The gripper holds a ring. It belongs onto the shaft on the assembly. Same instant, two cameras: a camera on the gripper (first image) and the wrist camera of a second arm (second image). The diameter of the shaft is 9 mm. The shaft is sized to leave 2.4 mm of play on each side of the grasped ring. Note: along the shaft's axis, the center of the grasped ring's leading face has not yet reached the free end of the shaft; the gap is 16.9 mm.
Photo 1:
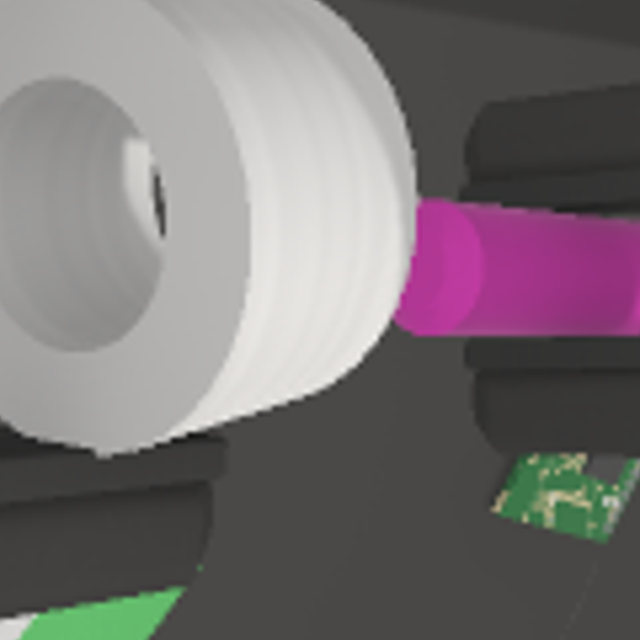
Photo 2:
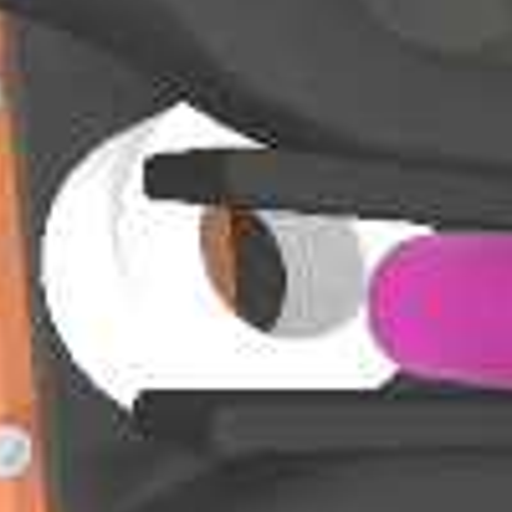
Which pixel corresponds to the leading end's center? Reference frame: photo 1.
(242, 190)
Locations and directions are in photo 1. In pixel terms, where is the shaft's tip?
(412, 266)
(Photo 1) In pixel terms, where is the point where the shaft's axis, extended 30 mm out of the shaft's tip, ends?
(37, 245)
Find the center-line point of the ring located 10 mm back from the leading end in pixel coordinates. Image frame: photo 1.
(118, 208)
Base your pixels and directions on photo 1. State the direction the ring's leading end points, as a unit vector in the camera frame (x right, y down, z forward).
[0.59, -0.10, 0.80]
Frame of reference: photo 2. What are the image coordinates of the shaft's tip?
(419, 303)
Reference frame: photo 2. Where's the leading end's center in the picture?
(292, 245)
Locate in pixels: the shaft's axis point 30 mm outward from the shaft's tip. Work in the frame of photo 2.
(242, 292)
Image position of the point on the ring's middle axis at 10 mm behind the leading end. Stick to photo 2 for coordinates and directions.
(228, 266)
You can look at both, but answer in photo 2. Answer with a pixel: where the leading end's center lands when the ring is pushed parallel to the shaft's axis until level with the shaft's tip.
(400, 245)
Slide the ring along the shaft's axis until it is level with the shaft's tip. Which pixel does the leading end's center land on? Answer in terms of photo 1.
(429, 209)
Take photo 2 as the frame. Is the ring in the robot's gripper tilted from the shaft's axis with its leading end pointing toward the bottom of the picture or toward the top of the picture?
Up
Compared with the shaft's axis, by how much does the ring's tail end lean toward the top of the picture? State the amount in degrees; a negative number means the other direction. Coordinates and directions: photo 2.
-9.6
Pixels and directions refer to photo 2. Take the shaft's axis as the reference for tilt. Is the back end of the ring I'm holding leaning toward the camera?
Yes.
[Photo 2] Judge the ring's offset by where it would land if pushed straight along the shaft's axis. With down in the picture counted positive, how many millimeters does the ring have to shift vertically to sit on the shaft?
3.7 mm
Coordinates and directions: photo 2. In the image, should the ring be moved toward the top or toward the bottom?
Bottom
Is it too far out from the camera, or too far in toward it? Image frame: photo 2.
Too far in toward the camera, 1.5 mm.
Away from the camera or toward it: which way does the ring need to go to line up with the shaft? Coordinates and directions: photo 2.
away
